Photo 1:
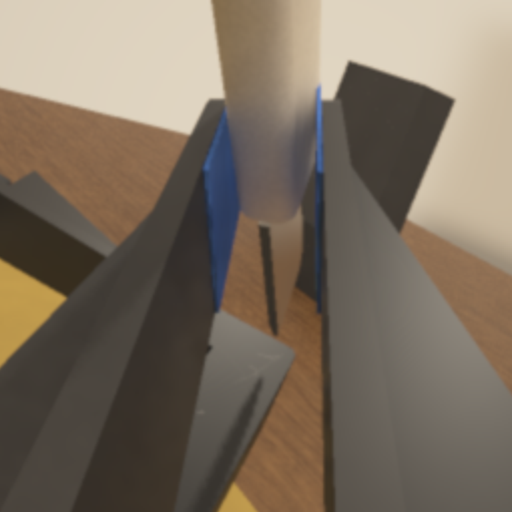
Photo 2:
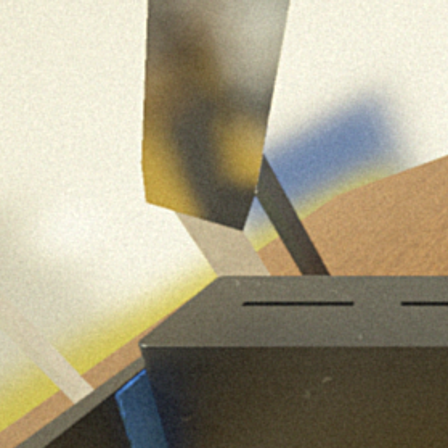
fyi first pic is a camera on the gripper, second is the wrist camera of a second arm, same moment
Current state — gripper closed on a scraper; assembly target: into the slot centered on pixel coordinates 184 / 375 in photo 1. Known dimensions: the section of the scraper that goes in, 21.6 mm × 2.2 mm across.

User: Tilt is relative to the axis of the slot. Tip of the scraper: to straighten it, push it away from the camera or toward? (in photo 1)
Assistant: Toward

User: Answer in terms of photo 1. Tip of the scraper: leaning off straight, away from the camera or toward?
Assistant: Away

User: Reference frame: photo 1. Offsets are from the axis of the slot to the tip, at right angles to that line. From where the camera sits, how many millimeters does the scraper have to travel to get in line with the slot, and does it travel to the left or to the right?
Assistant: 17.4 mm, to the left

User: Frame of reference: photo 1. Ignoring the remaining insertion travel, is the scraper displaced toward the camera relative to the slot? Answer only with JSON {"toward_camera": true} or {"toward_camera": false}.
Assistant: {"toward_camera": false}

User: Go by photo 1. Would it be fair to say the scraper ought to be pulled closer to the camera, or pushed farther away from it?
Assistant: pulled

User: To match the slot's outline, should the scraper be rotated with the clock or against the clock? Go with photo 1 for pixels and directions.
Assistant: with

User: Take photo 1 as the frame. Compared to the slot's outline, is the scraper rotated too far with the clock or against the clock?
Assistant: against

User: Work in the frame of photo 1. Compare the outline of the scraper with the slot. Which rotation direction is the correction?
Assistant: Clockwise

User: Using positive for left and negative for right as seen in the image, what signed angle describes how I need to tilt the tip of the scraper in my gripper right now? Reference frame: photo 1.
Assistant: 13°

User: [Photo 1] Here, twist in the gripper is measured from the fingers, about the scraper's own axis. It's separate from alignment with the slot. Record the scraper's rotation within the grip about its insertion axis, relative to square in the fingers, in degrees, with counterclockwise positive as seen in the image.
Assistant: -14°

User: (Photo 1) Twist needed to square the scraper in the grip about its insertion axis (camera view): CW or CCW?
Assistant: CCW

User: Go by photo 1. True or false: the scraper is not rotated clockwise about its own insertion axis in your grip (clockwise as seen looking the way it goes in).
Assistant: False
